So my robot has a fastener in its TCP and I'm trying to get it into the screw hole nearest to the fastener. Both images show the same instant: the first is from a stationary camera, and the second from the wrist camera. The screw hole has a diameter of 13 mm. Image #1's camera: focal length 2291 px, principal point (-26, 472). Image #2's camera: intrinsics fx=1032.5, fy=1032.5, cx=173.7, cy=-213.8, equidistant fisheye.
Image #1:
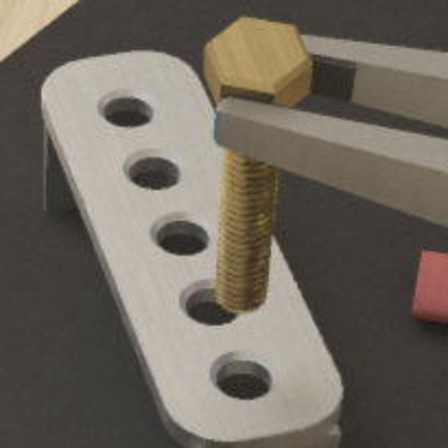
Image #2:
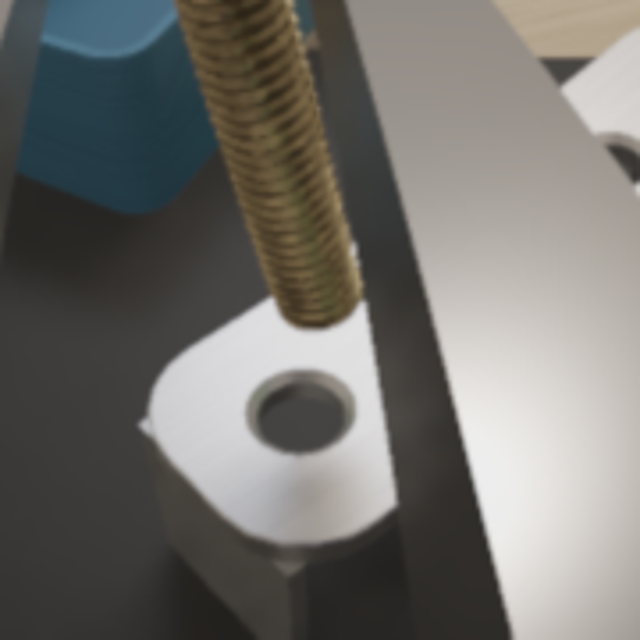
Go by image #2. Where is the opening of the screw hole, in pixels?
(301, 410)
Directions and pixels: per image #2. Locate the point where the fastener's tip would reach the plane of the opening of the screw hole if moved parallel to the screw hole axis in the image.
(321, 388)
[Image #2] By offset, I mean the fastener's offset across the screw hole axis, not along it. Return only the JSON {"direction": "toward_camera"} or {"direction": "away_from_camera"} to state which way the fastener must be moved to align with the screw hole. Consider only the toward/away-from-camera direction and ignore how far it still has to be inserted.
{"direction": "toward_camera"}
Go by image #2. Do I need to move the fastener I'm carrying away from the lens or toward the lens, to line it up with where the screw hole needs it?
I need to move it toward the lens.
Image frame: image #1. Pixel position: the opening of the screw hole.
(244, 375)
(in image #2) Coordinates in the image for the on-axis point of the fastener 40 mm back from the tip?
(255, 78)
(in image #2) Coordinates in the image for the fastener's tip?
(319, 300)
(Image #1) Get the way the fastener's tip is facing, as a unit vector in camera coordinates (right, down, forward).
[0.05, 0.56, 0.83]
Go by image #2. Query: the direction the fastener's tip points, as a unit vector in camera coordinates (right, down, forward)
[0.26, 0.90, 0.36]
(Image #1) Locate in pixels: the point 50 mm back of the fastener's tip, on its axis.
(252, 143)
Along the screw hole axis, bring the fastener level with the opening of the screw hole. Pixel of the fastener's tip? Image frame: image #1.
(234, 361)
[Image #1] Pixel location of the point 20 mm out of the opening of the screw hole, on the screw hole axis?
(251, 311)
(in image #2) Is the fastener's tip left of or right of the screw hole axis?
right
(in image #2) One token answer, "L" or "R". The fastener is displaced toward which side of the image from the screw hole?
R
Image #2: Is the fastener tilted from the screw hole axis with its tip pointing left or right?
right
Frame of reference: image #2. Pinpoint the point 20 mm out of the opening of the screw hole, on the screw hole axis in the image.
(297, 327)
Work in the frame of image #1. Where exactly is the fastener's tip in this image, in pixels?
(241, 294)
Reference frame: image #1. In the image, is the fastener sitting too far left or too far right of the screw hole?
Left
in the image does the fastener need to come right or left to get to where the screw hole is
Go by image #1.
right
